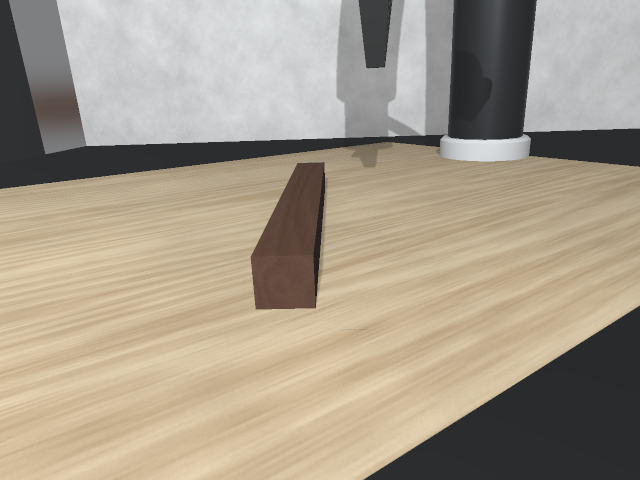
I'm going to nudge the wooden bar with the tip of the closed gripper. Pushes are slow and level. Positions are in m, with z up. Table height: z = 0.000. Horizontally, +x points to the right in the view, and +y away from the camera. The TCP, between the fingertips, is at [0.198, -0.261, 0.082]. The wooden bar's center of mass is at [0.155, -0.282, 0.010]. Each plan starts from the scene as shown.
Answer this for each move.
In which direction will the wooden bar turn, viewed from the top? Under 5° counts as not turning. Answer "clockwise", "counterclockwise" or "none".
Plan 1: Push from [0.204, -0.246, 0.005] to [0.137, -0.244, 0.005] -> counterclockwise
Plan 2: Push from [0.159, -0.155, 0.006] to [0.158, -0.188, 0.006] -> none
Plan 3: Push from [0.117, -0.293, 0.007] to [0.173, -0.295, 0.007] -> counterclockwise
